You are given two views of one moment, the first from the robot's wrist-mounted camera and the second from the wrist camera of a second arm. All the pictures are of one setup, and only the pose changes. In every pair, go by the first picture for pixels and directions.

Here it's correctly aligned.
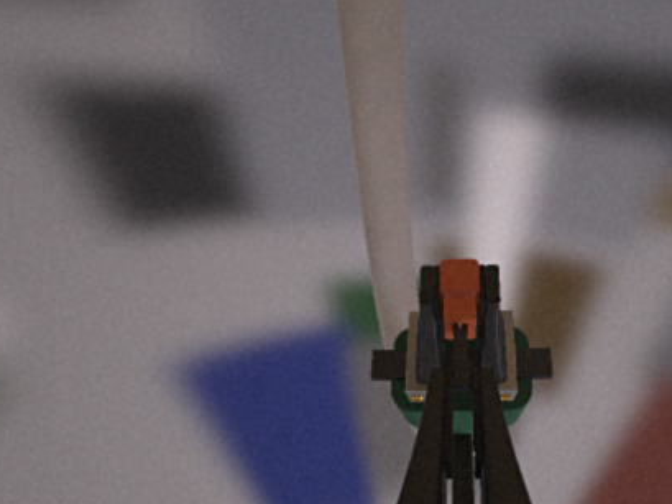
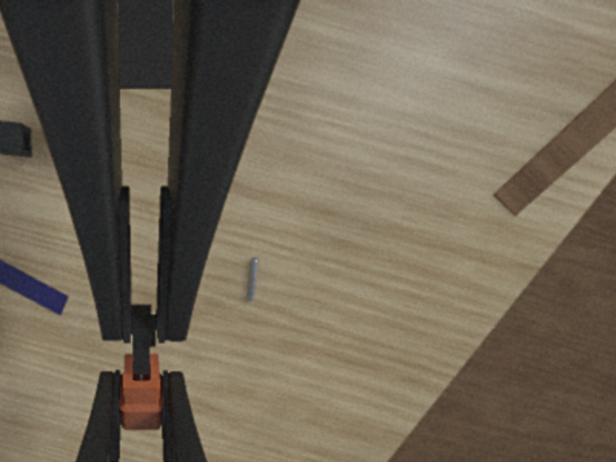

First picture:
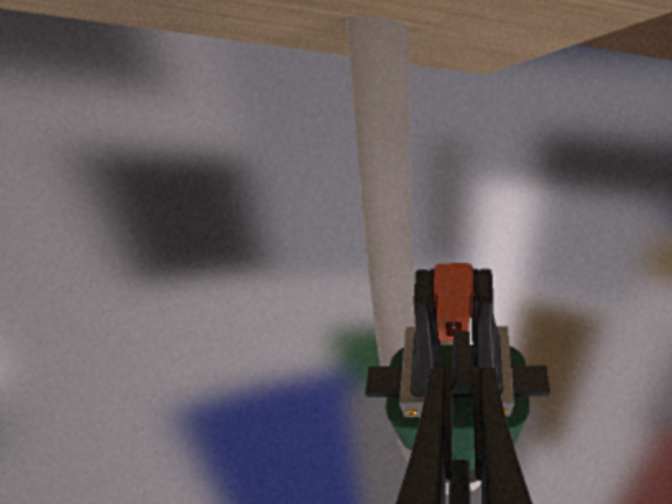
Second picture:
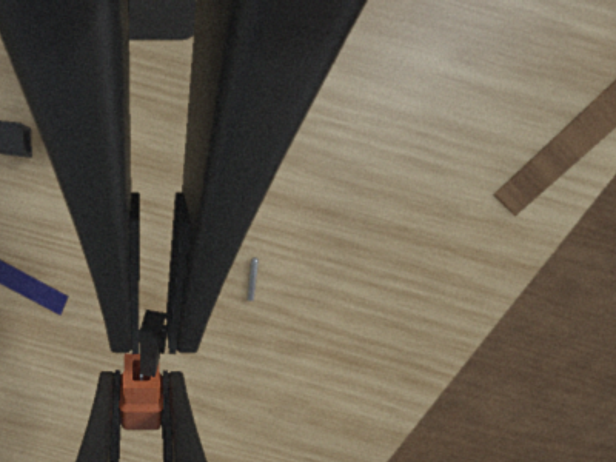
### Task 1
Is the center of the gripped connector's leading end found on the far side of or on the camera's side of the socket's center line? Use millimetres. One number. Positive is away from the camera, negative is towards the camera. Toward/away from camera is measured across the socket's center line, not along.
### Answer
0.3
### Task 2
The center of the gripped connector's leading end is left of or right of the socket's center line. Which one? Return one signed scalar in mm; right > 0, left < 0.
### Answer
2.4
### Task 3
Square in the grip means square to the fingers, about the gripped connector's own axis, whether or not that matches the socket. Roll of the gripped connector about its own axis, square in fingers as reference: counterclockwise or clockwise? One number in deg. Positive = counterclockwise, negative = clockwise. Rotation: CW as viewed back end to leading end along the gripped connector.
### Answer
-13
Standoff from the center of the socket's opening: 2.3 mm

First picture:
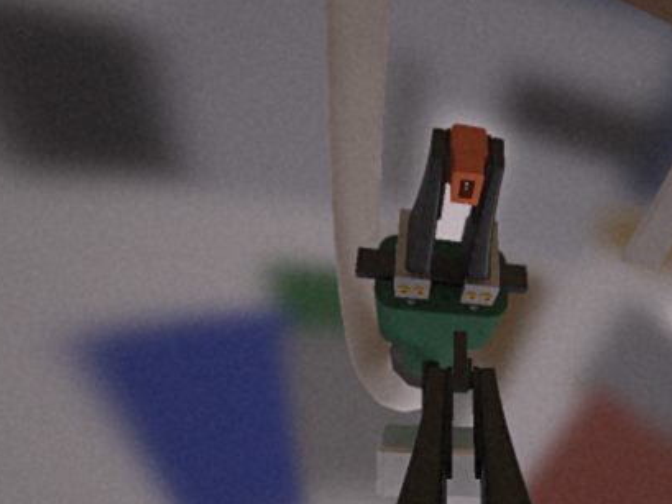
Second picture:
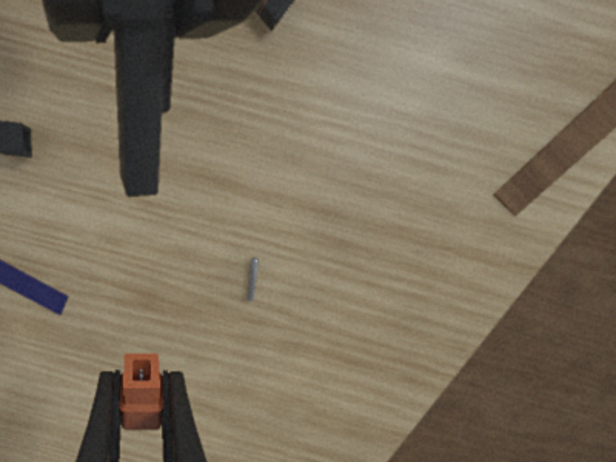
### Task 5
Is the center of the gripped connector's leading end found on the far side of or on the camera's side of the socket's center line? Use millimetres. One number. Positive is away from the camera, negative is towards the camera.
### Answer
9.0
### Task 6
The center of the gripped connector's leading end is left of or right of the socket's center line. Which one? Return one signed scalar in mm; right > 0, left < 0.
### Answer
-2.1
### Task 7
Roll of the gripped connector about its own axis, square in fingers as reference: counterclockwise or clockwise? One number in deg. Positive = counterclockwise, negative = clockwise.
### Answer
0
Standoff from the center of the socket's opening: 54.0 mm

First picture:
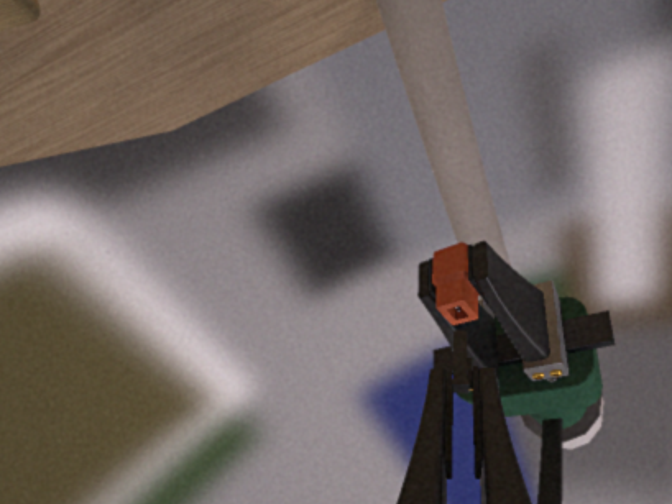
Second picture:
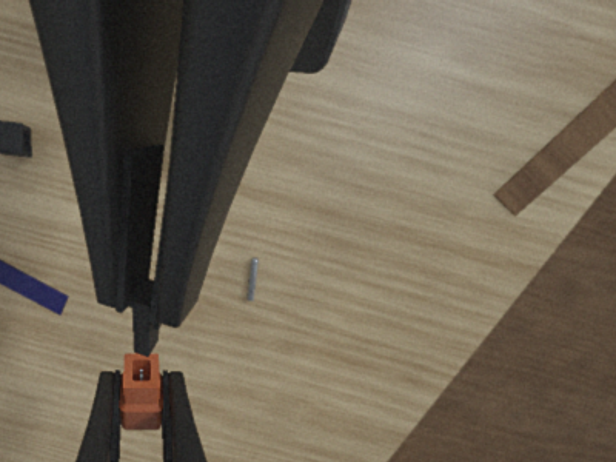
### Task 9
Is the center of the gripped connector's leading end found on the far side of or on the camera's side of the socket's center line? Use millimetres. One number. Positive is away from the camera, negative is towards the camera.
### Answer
-1.4
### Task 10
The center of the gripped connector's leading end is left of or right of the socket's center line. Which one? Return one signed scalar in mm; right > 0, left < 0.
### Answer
0.8
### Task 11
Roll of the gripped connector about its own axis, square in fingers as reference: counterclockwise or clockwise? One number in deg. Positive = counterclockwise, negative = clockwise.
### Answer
0
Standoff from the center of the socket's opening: 9.1 mm
